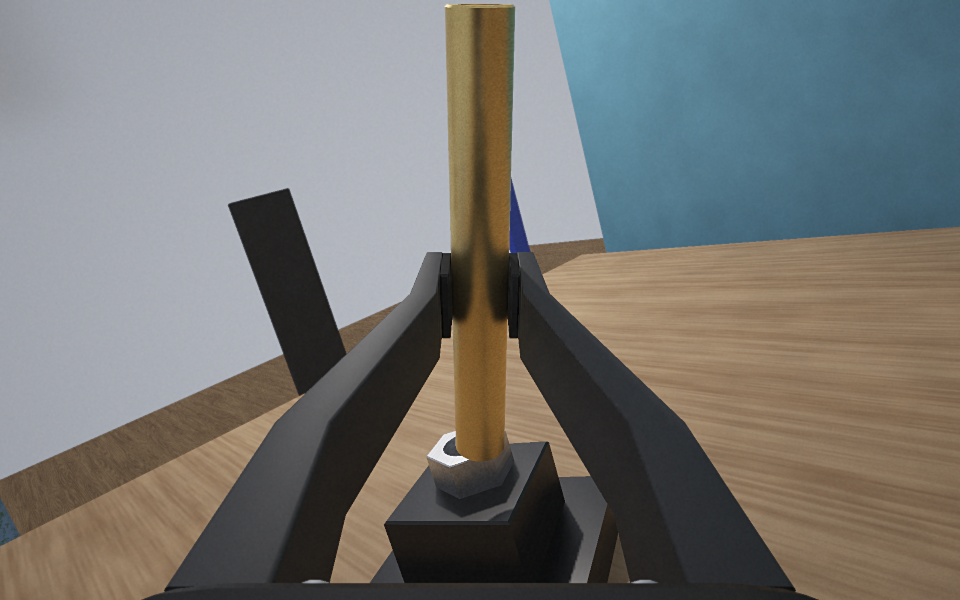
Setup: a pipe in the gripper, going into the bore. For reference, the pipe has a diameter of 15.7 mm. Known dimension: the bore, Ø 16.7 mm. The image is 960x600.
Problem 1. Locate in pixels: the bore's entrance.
(465, 443)
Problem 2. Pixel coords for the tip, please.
(480, 444)
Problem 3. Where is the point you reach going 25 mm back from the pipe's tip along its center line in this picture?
(480, 380)
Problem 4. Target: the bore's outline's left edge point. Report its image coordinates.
(443, 450)
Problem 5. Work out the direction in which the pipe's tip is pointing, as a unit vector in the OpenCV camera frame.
[0.00, 0.88, 0.47]
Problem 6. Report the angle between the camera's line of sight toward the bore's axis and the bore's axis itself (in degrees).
64
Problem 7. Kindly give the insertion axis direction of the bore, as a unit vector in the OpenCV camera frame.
[0.27, 0.94, 0.23]
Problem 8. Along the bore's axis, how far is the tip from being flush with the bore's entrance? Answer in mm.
6.1 mm
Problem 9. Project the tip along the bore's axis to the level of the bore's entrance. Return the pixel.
(485, 460)
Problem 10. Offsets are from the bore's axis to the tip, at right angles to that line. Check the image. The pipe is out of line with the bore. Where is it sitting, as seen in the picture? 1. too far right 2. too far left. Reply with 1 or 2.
1
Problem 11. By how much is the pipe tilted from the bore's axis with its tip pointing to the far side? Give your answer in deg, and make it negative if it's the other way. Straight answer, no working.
17
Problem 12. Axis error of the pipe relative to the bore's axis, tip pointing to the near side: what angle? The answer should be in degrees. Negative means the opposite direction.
-17
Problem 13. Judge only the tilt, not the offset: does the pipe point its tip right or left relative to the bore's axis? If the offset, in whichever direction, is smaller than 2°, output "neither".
Left
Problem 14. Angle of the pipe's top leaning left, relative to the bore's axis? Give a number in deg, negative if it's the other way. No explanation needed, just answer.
-13
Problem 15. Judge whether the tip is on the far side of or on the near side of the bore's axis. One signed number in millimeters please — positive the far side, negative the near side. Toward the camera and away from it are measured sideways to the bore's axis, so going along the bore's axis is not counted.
-16.4
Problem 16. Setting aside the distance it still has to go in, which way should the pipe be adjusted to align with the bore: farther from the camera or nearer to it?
Farther
